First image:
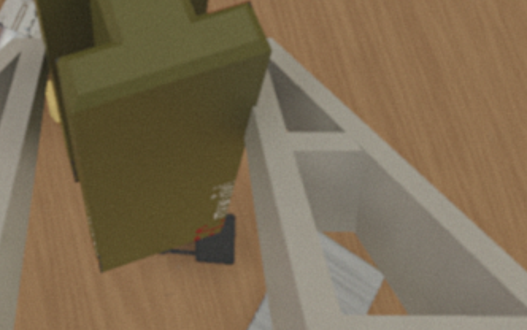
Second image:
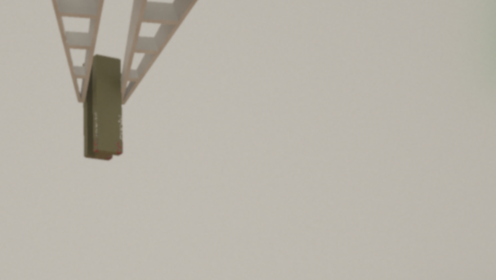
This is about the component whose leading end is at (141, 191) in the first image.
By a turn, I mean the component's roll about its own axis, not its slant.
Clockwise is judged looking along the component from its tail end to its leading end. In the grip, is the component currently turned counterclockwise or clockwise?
Counterclockwise
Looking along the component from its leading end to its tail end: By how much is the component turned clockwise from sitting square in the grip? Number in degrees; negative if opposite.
18.3
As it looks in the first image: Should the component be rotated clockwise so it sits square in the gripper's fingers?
Yes
